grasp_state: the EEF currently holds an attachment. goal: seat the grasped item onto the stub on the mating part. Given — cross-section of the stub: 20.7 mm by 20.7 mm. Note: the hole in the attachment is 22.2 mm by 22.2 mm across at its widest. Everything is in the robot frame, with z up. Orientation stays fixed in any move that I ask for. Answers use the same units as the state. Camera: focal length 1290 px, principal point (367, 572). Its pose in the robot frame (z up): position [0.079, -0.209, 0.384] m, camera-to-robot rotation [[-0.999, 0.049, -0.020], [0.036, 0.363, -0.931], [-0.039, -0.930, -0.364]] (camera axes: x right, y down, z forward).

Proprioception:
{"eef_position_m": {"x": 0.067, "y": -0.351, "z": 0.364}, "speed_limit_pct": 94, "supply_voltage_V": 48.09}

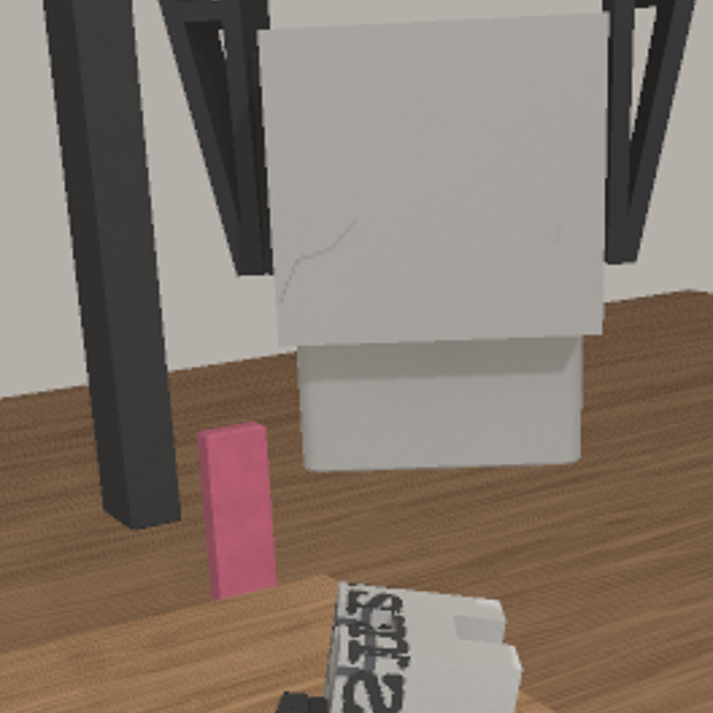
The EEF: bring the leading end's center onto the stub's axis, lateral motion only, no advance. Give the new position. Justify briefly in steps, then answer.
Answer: Now at {"x": 0.067, "y": -0.351, "z": 0.364}
Move by {"x": -0.002, "y": 0.002, "z": 0.000}
x: 0.067 - 0.002 = 0.065
y: -0.351 + 0.002 = -0.349
z: 0.364 + 0.000 = 0.364
=> {"x": 0.065, "y": -0.349, "z": 0.364}
